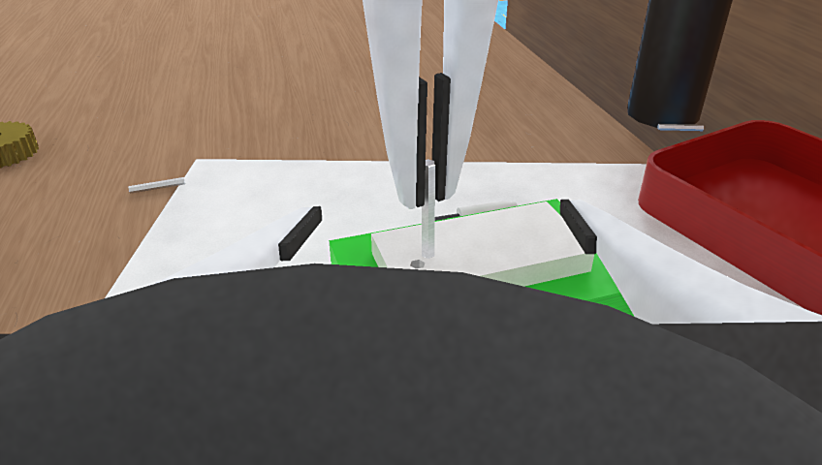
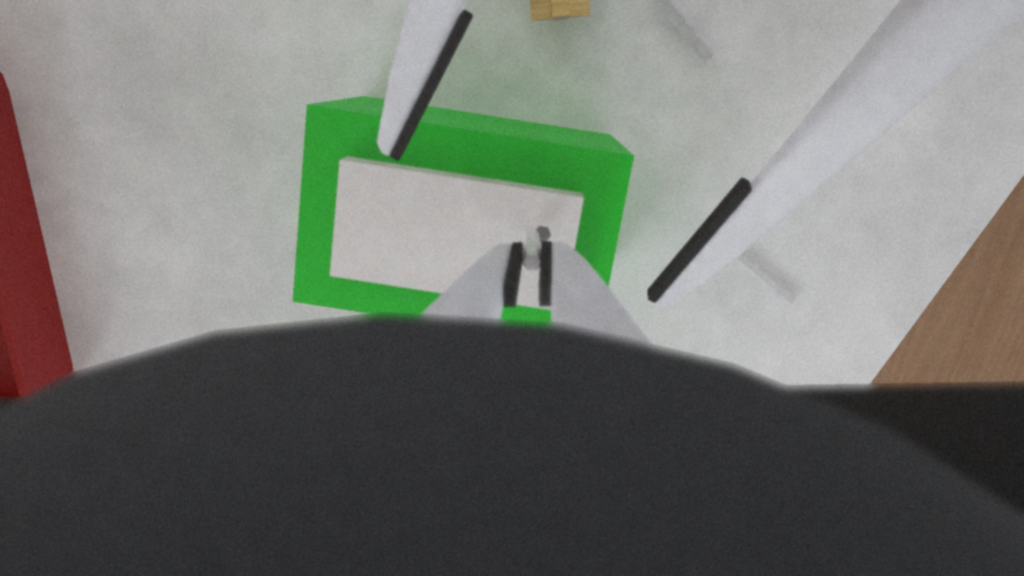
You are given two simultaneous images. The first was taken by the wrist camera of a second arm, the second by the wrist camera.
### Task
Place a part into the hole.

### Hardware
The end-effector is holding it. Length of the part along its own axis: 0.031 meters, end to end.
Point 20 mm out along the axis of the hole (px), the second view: (542, 252)
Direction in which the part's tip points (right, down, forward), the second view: [0.01, -0.26, 0.97]
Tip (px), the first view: (428, 254)
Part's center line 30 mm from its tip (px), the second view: (532, 261)
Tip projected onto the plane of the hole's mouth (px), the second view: (530, 231)
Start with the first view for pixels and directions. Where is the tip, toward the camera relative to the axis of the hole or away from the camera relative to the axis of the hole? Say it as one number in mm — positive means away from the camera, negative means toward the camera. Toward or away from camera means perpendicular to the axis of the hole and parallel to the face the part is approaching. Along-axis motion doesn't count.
0.8
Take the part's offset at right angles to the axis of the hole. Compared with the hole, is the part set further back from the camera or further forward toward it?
Further back
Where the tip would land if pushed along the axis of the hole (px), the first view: (428, 262)
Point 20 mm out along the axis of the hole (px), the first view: (417, 207)
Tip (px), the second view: (530, 233)
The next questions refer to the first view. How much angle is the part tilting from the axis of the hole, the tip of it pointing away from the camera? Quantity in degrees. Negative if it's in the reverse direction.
1
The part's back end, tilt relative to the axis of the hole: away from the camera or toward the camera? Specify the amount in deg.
Toward, 1 degree
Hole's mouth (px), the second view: (542, 234)
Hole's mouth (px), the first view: (417, 264)
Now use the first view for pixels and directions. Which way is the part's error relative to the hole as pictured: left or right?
Right
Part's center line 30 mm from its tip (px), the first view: (428, 166)
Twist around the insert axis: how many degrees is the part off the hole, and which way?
11°, counterclockwise
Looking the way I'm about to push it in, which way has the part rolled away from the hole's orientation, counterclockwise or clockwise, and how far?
Counterclockwise, 11°.
